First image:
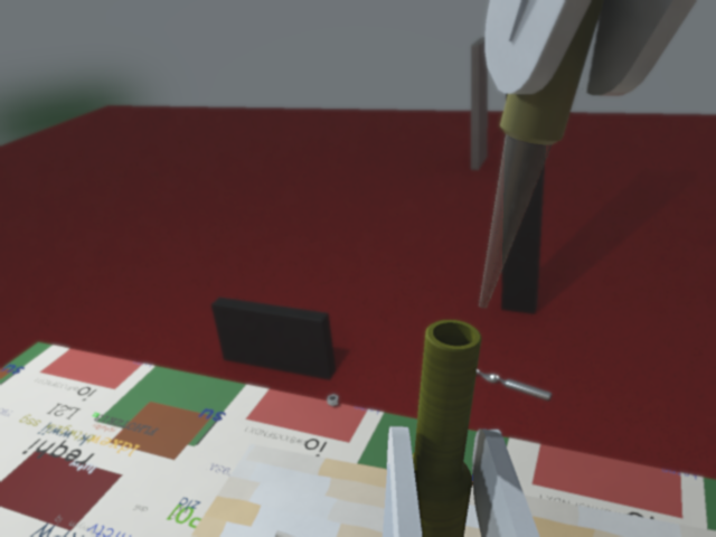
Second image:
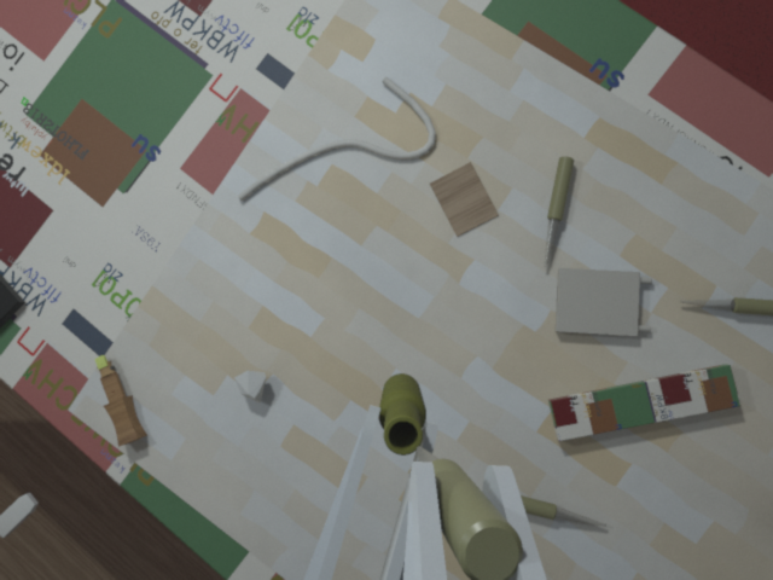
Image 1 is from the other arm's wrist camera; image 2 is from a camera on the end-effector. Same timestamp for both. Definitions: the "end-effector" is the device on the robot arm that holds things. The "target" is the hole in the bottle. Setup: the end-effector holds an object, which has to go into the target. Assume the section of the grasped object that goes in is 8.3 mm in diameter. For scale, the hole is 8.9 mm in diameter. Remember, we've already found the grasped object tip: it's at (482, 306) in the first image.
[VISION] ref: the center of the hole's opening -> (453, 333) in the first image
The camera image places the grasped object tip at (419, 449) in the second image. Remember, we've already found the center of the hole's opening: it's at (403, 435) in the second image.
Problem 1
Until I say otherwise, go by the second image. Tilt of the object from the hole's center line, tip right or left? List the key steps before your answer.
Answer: Tip at (419, 449)
50 mm back along its center line: (453, 499)
If it were straight, that would be at (426, 496)
The difference has a component of 27.6 px right
At about 4.7 px/mm, that's 27.6 / 4.7 = 5.9 mm
Its tail end leans asin(5.9 / 50) = 7° that way, so its tip points left
Answer: left
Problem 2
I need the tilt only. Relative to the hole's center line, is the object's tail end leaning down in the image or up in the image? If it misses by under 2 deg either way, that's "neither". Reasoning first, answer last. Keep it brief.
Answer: Tip at (419, 449)
50 mm back along its center line: (453, 499)
If it were straight, that would be at (426, 496)
The difference has a component of 3.2 px down in the image
At about 4.74 px/mm, that's 3.2 / 4.74 = 0.7 mm
Its tail end leans asin(0.7 / 50) = 1° that way, so its tip points up in the image
Answer: neither
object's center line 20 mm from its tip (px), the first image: (507, 216)
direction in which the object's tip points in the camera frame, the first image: [-0.14, 0.88, 0.46]
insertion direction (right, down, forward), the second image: [0.02, 0.03, 1.00]
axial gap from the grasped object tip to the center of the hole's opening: 7.7 mm
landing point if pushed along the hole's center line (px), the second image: (418, 444)
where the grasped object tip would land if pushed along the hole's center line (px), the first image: (478, 337)
